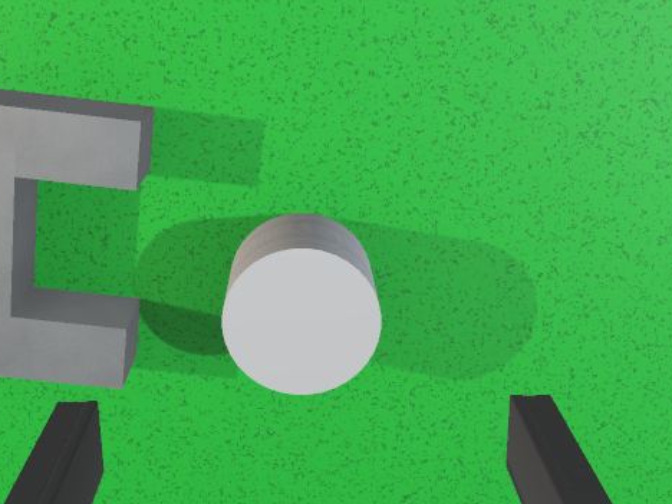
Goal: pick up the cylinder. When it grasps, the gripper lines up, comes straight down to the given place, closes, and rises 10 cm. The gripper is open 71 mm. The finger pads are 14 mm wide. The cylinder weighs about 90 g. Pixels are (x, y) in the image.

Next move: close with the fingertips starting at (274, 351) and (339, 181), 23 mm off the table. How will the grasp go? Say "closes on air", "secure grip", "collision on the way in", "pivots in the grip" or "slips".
collision on the way in
